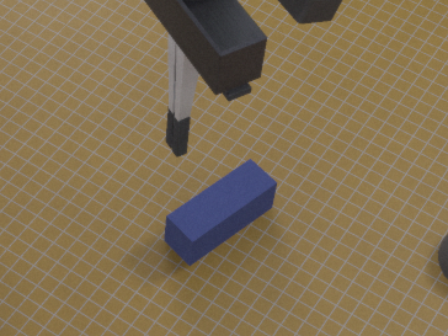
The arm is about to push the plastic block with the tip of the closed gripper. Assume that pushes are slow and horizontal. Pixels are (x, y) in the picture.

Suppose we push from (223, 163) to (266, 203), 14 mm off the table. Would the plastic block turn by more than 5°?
Yes
